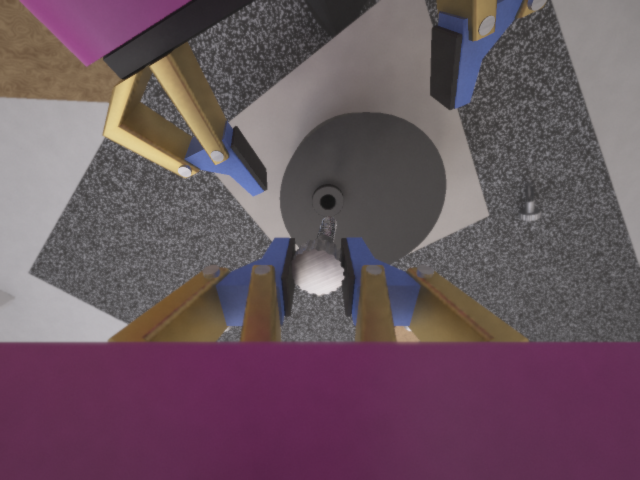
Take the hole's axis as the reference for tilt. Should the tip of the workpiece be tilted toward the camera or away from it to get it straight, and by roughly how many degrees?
Toward the camera, 3°
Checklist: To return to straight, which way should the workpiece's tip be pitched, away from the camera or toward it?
The tip should be pitched 3° toward the camera.
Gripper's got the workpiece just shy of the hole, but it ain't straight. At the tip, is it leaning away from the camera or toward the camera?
Away
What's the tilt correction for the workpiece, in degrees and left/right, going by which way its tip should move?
8° left
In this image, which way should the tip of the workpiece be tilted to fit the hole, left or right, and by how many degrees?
Left, 8 degrees
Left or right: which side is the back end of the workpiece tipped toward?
Left
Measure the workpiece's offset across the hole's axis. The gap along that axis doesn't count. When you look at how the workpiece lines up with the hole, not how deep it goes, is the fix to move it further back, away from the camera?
No
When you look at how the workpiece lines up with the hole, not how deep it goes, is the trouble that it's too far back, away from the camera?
Yes
